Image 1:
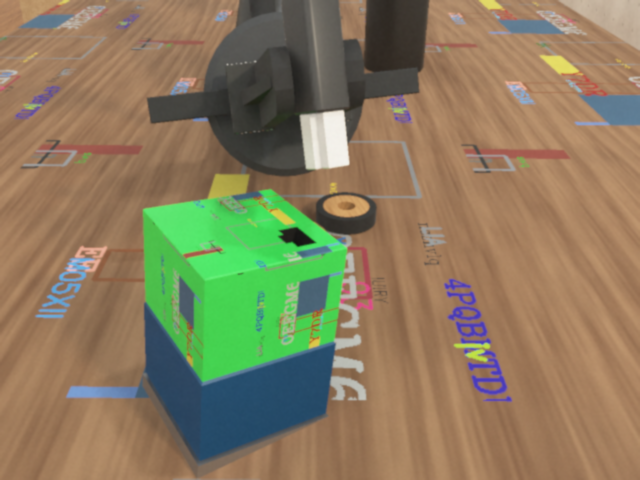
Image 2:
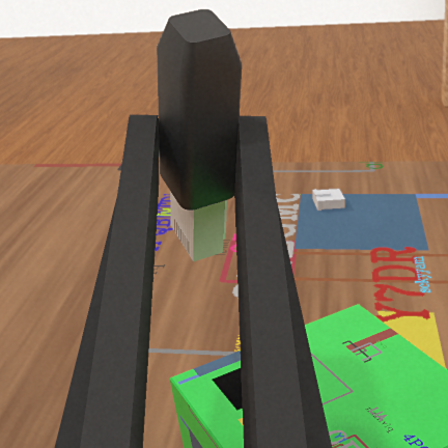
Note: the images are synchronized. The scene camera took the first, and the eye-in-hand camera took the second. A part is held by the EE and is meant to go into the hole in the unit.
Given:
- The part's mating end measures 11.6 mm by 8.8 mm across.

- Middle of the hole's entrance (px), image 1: (297,236)
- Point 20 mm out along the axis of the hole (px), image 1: (303,177)
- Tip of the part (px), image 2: (196,239)
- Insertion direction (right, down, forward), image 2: [0.17, 0.92, 0.36]
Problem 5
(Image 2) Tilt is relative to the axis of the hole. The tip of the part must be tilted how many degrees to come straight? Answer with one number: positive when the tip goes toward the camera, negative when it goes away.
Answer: +19°
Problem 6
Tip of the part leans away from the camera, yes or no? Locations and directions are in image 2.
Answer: Yes
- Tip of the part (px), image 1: (327,166)
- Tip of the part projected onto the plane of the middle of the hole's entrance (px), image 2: (217,354)
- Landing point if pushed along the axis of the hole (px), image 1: (317,256)
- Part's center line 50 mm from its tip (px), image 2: (199,28)
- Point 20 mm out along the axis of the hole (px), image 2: (225,304)
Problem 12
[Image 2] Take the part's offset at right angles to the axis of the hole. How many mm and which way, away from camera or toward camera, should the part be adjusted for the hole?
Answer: 12.9 mm toward the camera.
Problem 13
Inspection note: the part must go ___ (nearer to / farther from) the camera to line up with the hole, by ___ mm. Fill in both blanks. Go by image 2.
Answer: Nearer to, 12.9 mm
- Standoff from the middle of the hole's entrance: 28.7 mm
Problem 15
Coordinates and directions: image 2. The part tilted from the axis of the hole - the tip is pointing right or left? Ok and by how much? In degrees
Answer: Left, 8 degrees
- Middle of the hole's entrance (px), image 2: (239,388)
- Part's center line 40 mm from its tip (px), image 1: (311,17)
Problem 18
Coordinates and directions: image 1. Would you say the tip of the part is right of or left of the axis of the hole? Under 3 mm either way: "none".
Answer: Right
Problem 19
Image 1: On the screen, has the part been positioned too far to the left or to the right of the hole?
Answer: It has been positioned too far to the right.
